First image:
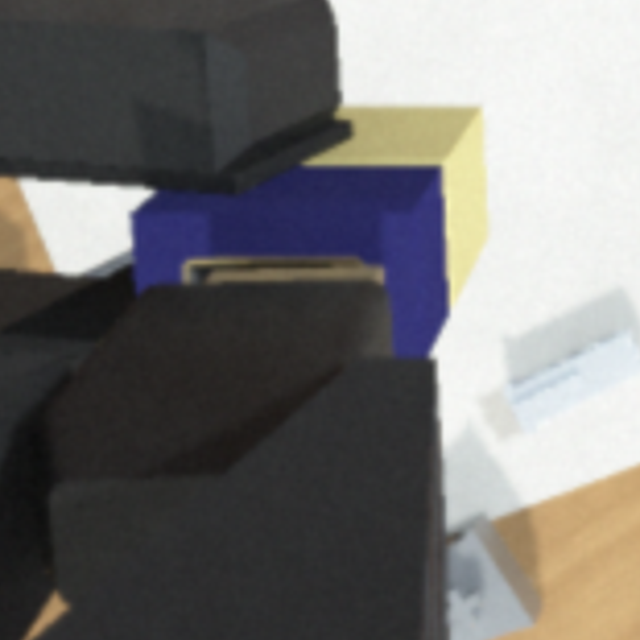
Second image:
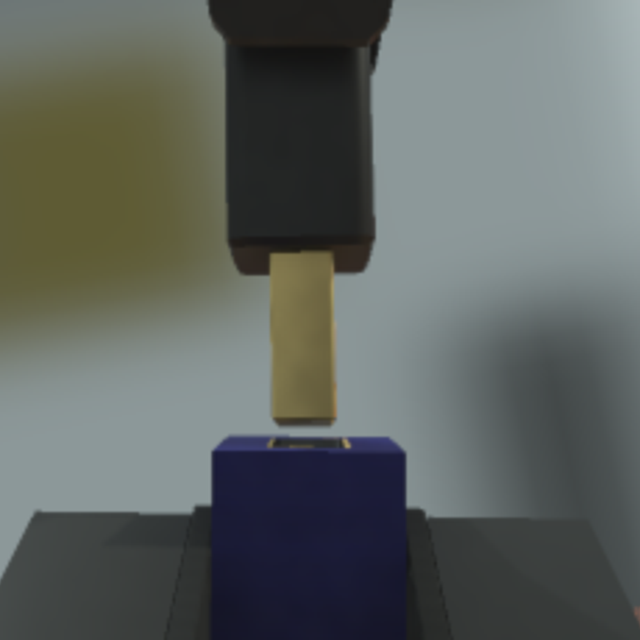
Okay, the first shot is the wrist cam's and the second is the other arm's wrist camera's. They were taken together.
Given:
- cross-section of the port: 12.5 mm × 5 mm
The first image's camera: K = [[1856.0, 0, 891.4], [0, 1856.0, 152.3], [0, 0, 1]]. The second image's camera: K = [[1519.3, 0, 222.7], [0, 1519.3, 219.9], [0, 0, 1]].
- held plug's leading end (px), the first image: x=300, y=297
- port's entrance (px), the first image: x=277, y=295
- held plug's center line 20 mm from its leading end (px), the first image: x=245, y=397
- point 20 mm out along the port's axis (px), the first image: x=193, y=401
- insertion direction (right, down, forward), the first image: [-0.06, -0.26, 0.96]
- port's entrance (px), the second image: x=308, y=443
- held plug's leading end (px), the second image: x=304, y=424
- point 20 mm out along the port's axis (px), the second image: x=309, y=165
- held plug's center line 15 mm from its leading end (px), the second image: x=300, y=221
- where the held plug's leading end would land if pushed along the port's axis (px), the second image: x=304, y=441
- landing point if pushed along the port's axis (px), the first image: x=304, y=291
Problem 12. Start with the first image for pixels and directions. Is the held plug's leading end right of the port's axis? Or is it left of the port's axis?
right
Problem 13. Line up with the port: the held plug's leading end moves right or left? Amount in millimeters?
2.0 mm left
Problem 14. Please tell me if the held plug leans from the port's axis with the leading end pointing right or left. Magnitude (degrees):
5° left
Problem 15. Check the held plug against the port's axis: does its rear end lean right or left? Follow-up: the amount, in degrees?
5° right
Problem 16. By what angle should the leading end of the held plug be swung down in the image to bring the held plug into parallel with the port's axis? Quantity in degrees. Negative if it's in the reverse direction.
-1
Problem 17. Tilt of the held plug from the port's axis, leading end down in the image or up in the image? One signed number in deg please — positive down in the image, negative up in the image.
+1
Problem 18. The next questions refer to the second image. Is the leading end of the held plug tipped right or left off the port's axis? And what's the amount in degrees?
1° right
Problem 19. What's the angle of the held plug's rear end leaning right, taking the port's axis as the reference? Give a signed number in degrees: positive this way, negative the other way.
-1
